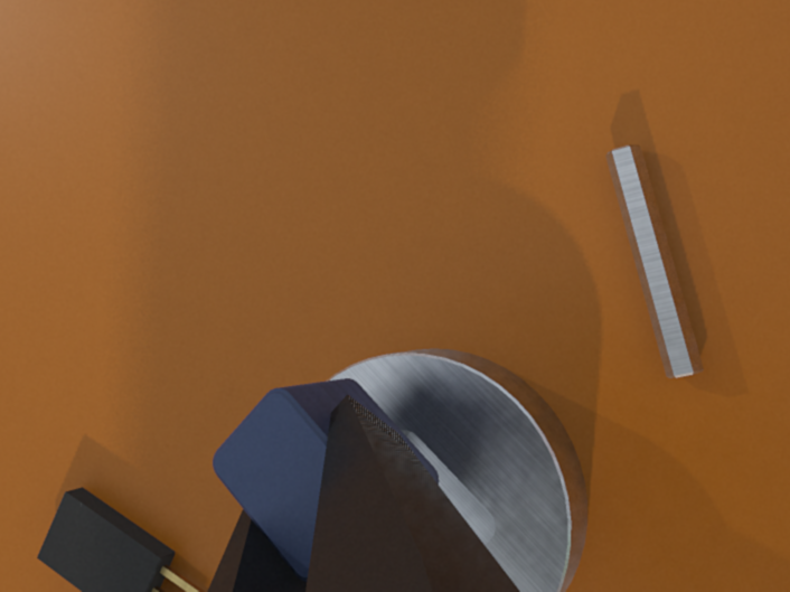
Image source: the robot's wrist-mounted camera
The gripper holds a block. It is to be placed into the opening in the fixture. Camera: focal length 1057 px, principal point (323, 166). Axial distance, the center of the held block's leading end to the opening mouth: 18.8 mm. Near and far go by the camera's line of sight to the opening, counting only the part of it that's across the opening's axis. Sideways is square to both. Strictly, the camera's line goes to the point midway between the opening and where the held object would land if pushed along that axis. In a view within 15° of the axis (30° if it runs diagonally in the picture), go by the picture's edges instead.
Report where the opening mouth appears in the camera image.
(419, 509)

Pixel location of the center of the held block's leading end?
(363, 460)

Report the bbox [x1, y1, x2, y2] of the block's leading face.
[291, 378, 440, 545]

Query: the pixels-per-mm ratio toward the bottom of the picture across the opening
5.9

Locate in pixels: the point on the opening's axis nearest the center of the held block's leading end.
(383, 530)

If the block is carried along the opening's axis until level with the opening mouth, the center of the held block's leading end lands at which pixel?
(400, 445)

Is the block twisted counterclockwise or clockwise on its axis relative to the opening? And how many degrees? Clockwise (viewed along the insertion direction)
0.7° clockwise

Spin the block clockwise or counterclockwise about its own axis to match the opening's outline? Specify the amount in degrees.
0.7° counterclockwise

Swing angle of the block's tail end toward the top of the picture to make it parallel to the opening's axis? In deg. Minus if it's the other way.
-1.5

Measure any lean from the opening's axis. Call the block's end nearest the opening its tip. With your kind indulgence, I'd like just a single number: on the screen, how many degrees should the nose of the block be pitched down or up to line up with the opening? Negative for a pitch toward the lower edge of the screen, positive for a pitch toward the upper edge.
+1.5°

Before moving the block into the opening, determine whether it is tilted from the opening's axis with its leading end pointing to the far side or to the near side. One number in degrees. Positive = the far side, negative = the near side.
-1.3
